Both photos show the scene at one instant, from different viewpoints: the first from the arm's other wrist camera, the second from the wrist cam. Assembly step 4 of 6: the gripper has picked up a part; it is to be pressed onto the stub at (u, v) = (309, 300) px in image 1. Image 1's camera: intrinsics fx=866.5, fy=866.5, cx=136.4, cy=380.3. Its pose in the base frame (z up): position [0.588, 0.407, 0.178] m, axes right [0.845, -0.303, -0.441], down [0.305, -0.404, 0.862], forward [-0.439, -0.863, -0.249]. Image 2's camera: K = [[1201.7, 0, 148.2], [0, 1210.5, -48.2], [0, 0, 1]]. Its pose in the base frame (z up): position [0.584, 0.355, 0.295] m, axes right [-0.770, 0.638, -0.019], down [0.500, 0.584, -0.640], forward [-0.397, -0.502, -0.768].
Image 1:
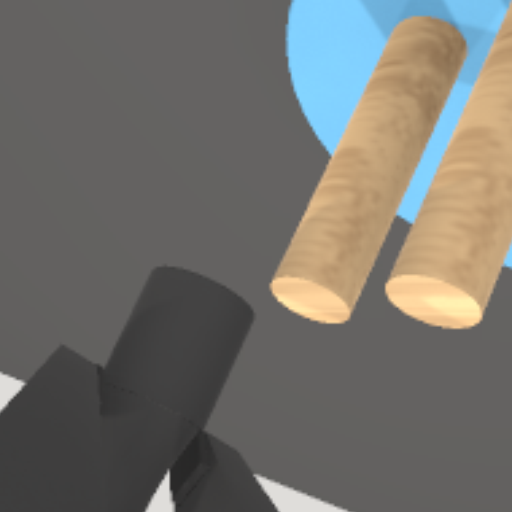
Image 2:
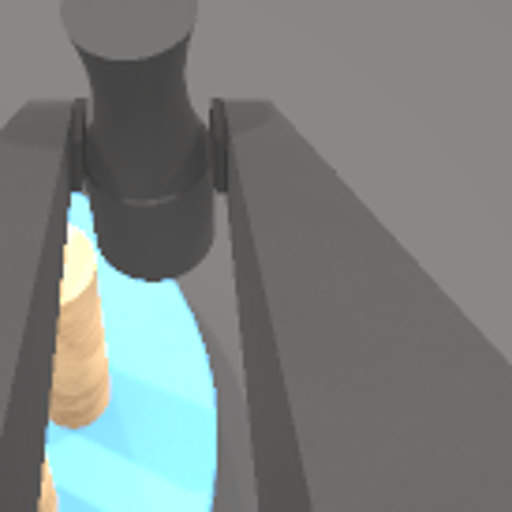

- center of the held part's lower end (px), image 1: (203, 294)
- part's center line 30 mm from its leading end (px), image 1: (124, 460)
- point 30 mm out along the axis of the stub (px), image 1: (236, 458)
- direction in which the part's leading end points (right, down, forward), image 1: [0.42, -0.89, 0.17]
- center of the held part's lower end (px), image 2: (155, 227)
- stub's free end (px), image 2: (50, 262)
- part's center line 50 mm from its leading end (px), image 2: (129, 11)
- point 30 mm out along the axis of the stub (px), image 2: (33, 166)
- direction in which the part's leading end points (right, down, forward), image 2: [0.07, 0.69, 0.72]
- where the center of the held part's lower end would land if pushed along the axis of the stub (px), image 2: (155, 253)
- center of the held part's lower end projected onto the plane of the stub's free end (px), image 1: (224, 250)

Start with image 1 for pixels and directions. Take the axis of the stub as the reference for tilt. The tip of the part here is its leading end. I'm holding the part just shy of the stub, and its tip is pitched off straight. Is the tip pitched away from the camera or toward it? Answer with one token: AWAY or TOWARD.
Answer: TOWARD

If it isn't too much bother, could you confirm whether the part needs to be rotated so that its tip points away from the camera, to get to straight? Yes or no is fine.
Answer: Yes

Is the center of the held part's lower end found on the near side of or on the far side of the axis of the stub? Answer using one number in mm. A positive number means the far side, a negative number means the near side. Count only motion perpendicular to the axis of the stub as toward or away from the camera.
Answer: -4

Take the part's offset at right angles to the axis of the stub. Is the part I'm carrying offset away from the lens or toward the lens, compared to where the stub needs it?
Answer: It's offset toward the lens.

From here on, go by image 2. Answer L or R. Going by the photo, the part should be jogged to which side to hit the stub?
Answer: L

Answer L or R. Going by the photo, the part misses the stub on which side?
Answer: R
